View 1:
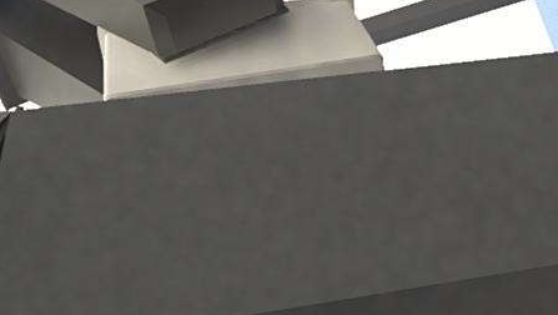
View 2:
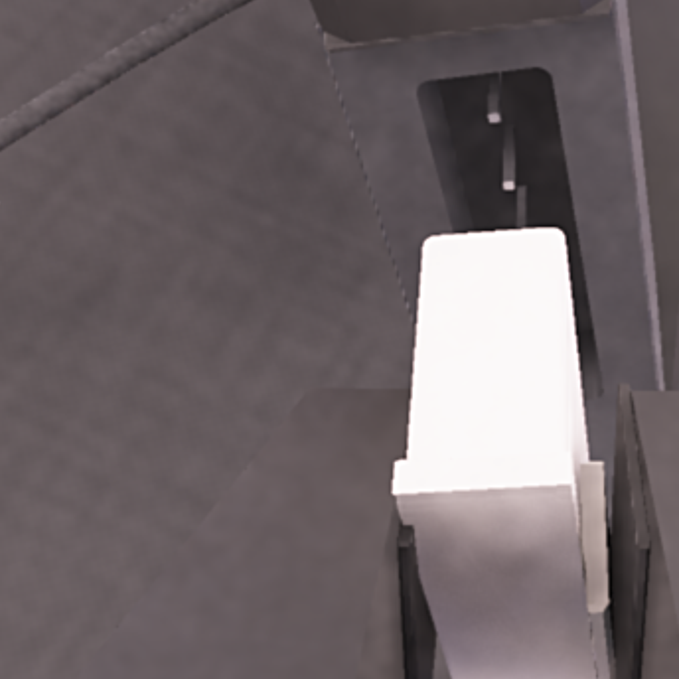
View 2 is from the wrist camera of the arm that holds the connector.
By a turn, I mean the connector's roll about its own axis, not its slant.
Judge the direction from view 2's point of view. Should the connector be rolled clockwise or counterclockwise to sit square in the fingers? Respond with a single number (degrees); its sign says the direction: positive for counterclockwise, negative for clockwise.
-6
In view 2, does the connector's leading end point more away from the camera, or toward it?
Away
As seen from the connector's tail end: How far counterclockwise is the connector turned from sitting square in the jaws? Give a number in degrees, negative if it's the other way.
6
